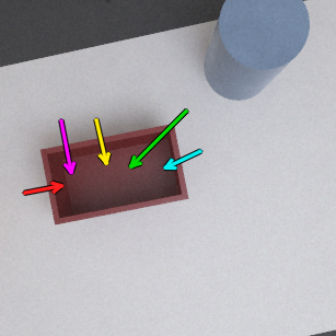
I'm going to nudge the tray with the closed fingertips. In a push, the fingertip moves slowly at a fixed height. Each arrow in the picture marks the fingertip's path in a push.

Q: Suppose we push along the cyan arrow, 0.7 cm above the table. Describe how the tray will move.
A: It slides along with almost no turn.
